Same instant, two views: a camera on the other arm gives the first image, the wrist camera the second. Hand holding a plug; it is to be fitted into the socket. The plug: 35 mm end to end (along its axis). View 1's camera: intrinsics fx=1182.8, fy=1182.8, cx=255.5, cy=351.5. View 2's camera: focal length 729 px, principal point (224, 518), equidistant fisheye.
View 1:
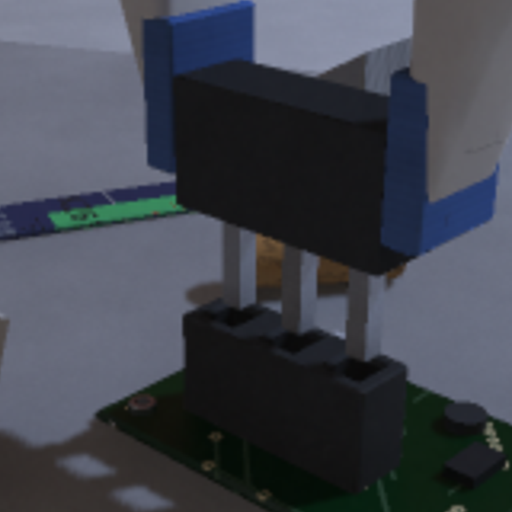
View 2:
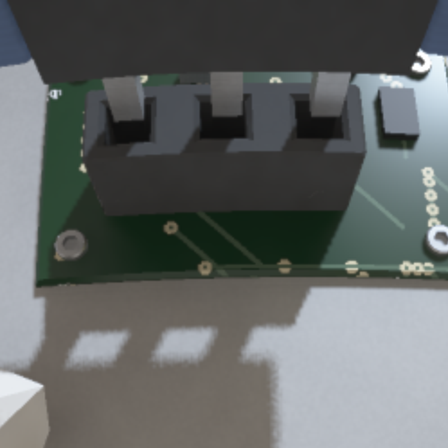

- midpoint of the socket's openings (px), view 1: (291, 337)
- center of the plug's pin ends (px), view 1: (298, 327)
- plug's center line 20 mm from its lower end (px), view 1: (301, 199)
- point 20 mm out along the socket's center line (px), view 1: (294, 211)
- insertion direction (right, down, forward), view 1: [-0.01, 0.88, 0.47]
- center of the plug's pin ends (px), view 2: (227, 103)
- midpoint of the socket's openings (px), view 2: (223, 116)
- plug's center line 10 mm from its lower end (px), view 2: (226, 57)
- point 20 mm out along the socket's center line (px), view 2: (219, 17)
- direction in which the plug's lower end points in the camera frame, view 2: [0.02, 0.01, 1.00]
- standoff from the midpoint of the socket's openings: 1.7 mm
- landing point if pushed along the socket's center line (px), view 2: (227, 110)
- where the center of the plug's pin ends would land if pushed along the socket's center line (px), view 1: (297, 337)
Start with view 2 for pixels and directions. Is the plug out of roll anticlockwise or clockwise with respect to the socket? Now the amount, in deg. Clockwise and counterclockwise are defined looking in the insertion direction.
0.0°
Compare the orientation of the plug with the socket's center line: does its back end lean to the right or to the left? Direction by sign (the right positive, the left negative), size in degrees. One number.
+0.1
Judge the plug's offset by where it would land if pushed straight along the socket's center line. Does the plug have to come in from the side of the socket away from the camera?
Yes
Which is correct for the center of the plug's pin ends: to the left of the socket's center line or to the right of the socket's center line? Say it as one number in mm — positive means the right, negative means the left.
+0.6
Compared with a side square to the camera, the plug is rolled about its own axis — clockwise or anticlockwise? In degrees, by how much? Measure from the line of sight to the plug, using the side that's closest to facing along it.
0.1° anticlockwise
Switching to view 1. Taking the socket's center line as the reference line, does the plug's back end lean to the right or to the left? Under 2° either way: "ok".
ok
